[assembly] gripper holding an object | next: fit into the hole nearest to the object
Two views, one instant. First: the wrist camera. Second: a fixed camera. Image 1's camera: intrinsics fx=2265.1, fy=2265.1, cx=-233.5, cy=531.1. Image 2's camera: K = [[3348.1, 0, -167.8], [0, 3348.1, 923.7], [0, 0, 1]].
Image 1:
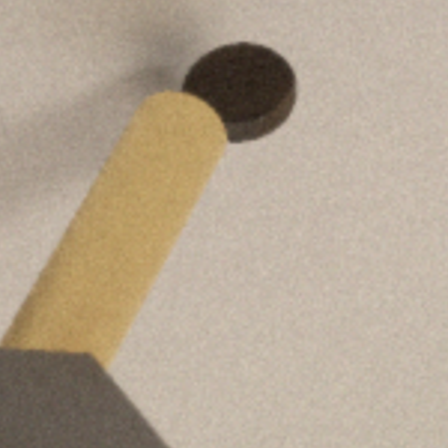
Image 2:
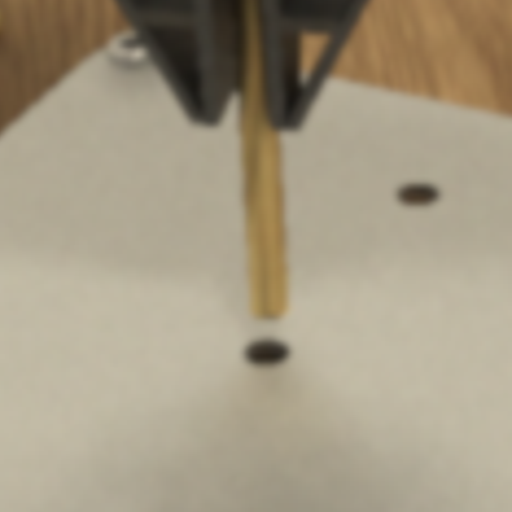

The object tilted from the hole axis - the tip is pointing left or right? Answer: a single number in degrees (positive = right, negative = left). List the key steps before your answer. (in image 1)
Tip at (183, 125)
10 mm back along its center line: (112, 251)
If it were straight, that would be at (186, 242)
The difference has a component of 75.0 px left
At about 22.48 px/mm, that's 75.0 / 22.48 = 3.3 mm
Its tail end leans asin(3.3 / 10) = 19° that way, so its tip points right
Answer: 19

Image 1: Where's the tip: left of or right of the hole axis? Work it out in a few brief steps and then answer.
Tip at (183, 125), hole at (239, 93)
Gap along the axis ≈ 3.2 mm
Pushed straight in, it lands at (182, 91)
Its miss has a component of 57.1 px left
Scale that way ≈ 20.81 px/mm
Offset = 57.1 / 20.81 = 2.7 mm
Answer: Left

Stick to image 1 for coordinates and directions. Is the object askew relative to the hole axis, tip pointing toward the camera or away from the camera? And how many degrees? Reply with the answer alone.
Toward, 4°

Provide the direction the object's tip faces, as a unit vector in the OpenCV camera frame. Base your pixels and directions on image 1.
[0.43, -0.68, 0.60]

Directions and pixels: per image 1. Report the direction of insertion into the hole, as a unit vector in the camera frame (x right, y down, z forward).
[0.12, -0.66, 0.74]

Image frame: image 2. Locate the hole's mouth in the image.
(266, 352)

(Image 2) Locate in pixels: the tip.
(270, 316)

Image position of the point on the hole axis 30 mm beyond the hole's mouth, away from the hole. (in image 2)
(262, 126)

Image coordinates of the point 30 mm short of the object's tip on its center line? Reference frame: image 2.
(256, 59)

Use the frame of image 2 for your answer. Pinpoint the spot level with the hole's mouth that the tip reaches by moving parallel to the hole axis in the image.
(270, 339)
